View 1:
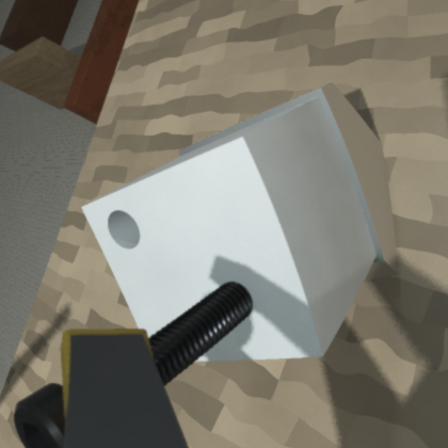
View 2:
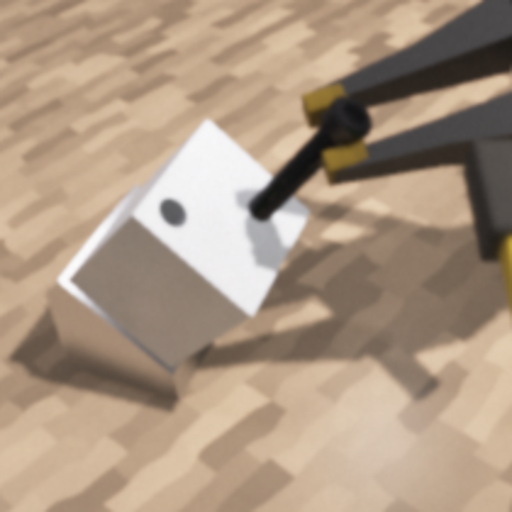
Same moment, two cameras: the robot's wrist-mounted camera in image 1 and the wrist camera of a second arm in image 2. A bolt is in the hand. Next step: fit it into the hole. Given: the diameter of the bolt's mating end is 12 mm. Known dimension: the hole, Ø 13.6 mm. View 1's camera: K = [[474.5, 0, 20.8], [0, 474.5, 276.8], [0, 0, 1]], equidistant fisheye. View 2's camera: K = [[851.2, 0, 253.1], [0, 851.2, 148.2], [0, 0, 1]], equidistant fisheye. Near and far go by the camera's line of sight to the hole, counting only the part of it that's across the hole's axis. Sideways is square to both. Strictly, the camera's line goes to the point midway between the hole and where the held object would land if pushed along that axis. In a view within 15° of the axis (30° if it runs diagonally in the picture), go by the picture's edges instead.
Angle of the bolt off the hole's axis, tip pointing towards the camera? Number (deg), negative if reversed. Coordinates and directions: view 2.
-2

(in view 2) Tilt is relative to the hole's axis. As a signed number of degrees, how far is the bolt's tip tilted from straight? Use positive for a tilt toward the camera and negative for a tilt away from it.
-2°
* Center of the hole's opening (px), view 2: (173, 212)
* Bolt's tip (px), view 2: (258, 210)
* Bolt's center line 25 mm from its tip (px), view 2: (288, 180)

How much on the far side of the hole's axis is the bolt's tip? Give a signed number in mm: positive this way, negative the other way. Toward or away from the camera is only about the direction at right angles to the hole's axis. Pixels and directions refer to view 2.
37

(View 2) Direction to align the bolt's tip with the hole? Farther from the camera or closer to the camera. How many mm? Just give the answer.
37 mm closer
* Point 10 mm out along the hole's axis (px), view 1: (103, 242)
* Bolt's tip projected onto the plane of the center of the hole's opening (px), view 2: (257, 211)
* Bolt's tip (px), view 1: (236, 299)
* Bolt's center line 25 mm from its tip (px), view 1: (186, 339)
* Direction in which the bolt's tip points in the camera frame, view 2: [-0.48, 0.54, 0.69]
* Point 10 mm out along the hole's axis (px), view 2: (185, 201)
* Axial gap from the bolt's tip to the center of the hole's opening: 1 mm
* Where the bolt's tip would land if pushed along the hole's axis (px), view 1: (237, 298)
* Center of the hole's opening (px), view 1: (123, 229)

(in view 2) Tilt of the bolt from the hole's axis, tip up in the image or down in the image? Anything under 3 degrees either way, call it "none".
Down

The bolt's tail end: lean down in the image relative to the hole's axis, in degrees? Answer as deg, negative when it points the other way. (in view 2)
-5
